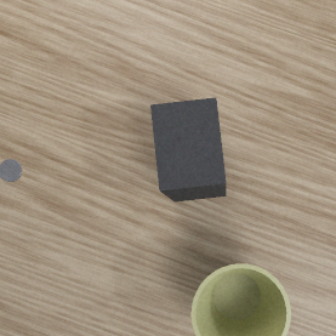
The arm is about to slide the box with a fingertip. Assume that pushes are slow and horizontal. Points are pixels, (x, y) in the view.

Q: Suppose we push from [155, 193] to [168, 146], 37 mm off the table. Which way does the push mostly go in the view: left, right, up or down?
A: up

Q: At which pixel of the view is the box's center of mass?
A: [192, 156]

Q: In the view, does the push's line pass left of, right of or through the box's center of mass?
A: Left of it

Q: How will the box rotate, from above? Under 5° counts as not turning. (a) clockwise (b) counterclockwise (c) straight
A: a
